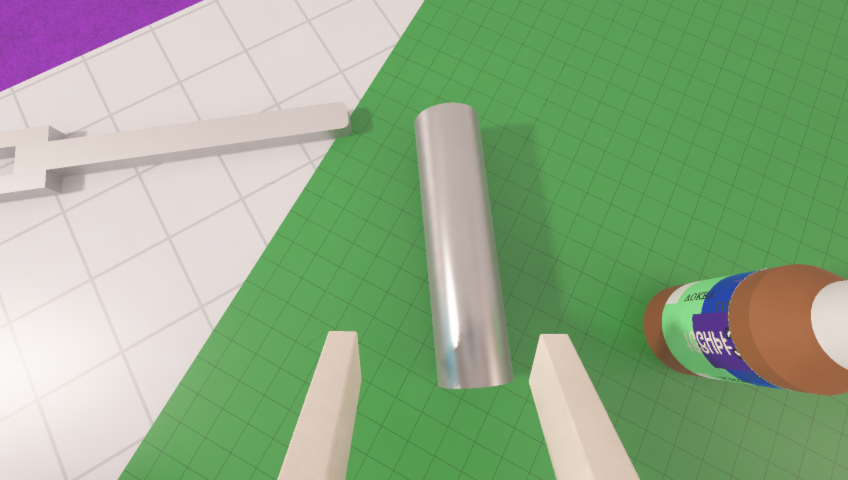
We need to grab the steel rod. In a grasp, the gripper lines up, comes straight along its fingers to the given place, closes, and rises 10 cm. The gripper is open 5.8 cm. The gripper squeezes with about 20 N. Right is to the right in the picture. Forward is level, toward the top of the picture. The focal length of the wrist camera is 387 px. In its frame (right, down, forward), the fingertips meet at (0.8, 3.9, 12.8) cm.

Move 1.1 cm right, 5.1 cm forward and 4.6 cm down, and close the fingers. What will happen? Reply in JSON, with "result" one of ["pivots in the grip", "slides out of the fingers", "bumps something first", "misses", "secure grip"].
{"result": "secure grip"}

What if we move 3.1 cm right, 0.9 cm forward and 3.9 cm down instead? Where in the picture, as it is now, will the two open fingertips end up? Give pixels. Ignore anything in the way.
(444, 331) and (576, 332)

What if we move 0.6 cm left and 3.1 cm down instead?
(355, 352) and (496, 354)
